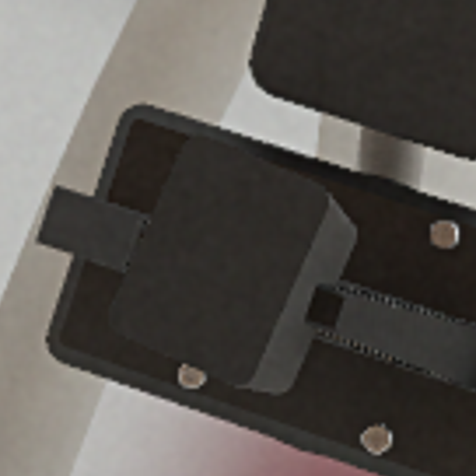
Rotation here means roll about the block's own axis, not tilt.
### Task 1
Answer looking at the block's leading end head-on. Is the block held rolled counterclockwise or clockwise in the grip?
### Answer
clockwise
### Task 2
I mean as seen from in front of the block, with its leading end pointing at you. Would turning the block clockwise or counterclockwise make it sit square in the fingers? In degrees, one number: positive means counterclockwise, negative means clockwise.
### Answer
5.2
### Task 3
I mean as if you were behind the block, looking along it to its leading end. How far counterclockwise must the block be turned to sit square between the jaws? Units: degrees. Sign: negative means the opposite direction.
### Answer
-5.2
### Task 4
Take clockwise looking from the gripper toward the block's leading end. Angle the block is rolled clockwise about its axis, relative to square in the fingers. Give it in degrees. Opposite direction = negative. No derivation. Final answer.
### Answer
-5.2
